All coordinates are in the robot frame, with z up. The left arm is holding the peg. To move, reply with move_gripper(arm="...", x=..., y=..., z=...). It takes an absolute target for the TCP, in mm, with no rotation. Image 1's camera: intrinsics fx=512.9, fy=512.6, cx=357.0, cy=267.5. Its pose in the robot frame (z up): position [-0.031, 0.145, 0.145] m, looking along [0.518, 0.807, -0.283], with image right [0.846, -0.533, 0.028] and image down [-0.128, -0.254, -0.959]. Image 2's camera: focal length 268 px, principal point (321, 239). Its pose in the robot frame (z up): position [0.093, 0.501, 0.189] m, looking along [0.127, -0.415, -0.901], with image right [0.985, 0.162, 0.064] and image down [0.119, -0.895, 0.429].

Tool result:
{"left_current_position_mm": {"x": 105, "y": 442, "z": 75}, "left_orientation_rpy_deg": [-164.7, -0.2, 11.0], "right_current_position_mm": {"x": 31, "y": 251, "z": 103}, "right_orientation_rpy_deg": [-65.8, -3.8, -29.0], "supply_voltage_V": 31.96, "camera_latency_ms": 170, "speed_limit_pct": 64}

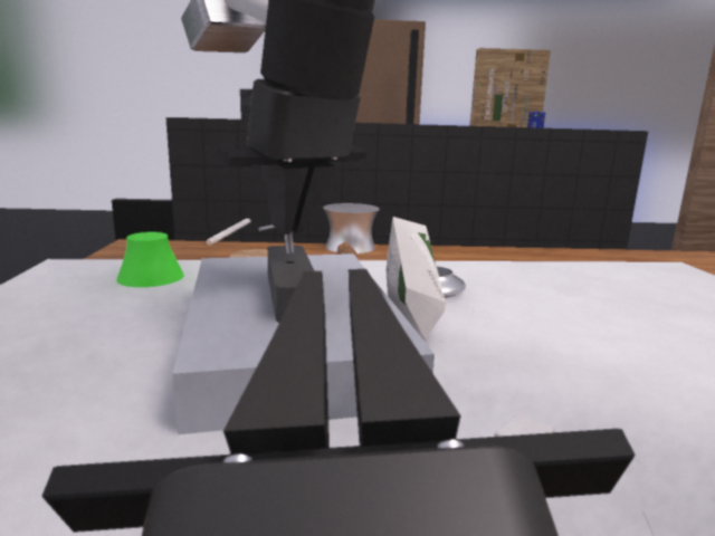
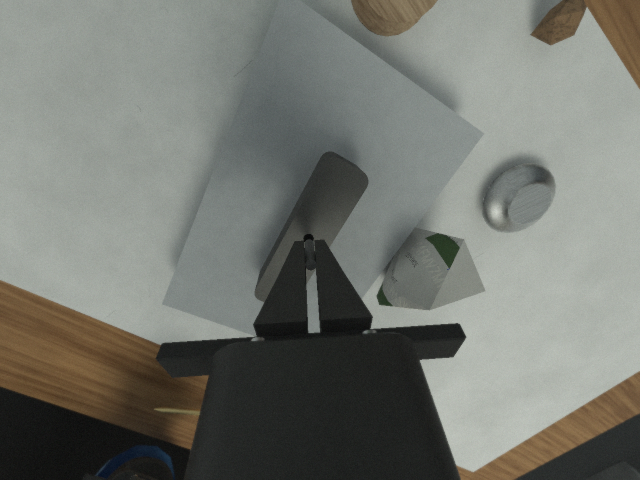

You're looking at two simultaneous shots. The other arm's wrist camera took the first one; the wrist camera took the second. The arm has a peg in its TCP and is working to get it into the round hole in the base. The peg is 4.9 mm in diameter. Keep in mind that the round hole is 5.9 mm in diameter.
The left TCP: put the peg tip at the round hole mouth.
move_gripper(arm="left", x=105, y=442, z=69)
